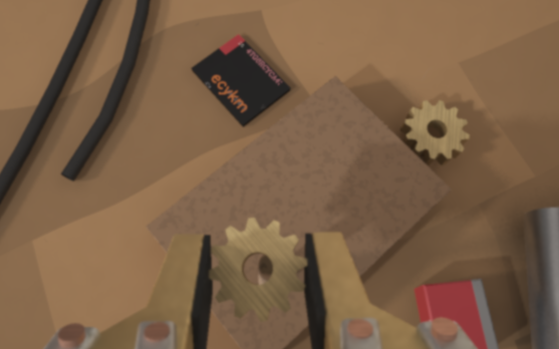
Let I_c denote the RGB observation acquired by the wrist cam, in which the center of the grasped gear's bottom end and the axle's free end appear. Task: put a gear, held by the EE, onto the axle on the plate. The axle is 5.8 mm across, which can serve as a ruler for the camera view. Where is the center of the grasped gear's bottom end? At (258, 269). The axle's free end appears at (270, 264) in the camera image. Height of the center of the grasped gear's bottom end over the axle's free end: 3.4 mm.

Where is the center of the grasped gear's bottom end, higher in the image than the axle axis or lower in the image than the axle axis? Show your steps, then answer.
Leading end at (258, 269), axle at (270, 264)
Gap along the axis ≈ 3.4 mm
Pushed straight on, it lands at (258, 271)
Its miss has a component of 6.8 px toward the bottom of the picture
Scale that way ≈ 4.08 px/mm
Offset = 6.8 / 4.08 = 1.7 mm
Answer: Lower
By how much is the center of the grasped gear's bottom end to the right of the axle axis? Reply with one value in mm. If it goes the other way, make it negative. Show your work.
Leading end at (258, 269), axle at (270, 264)
Gap along the axis ≈ 3.4 mm
Pushed straight on, it lands at (258, 271)
Its miss has a component of 11.4 px to the left
Scale that way ≈ 3.97 px/mm
Offset = 11.4 / 3.97 = 2.9 mm
Answer: -2.9
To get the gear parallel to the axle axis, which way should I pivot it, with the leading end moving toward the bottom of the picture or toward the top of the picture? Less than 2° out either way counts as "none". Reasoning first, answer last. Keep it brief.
Leading end at (258, 269)
10 mm back along its center line: (256, 268)
If it were straight, that would be at (258, 262)
The difference has a component of 5.4 px toward the bottom of the picture
At about 4.48 px/mm, that's 5.4 / 4.48 = 1.2 mm
Its back end leans asin(1.2 / 10) = 7° that way, so its leading end points toward the top of the picture
Answer: Down
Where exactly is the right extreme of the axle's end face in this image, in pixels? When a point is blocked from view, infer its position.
(281, 264)
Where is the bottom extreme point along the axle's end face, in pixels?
(270, 276)
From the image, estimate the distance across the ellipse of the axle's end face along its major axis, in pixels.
24
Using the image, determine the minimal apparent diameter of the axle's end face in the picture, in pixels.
23
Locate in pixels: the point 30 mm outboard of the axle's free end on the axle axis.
(272, 241)
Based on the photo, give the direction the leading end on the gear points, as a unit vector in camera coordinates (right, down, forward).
[0.04, 0.29, 0.96]
